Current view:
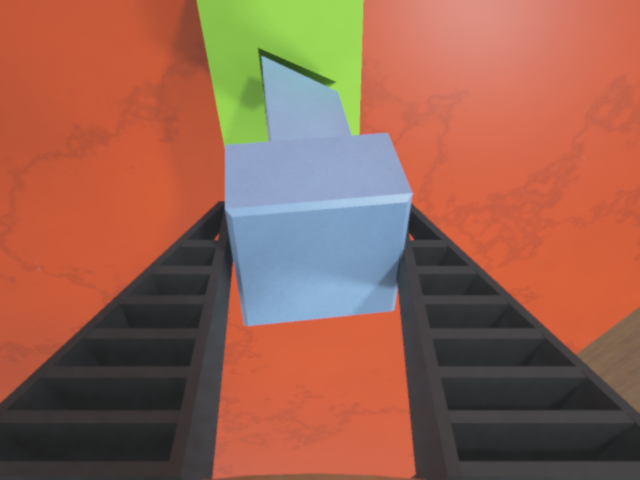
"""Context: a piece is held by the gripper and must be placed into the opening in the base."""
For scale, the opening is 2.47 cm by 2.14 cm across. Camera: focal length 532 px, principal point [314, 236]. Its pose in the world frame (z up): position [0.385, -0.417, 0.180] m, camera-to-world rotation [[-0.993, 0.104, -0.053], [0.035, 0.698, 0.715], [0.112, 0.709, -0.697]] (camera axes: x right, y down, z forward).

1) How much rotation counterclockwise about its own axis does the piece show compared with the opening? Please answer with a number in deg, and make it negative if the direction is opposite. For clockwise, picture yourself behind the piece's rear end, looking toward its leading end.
-1.9

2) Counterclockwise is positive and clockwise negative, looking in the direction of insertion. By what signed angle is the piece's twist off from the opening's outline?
-1.9°

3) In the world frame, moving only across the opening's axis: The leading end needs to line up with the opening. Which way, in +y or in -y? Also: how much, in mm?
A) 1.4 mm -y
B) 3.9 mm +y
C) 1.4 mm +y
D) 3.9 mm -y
C

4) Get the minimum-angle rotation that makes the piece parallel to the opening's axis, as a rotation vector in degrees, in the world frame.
[-2, 1, 0]

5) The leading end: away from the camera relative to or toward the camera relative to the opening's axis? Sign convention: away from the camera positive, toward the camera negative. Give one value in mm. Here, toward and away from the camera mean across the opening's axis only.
-1.4

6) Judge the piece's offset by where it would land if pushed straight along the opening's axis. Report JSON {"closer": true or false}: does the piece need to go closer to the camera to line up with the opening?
{"closer": false}

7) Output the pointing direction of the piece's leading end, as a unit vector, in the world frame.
[0.01, 0.03, -1.00]

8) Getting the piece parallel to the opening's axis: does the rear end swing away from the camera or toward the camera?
away

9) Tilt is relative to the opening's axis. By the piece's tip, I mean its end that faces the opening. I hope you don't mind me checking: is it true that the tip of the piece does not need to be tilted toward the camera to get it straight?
No

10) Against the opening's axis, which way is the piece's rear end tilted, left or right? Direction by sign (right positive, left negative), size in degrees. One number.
0.8
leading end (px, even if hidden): [288, 92]
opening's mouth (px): [287, 86]
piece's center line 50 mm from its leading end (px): [310, 211]
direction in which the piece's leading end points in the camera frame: [-0.12, -0.69, 0.72]
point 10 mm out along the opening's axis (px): [290, 105]
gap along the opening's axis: 6.0 mm
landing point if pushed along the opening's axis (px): [287, 81]
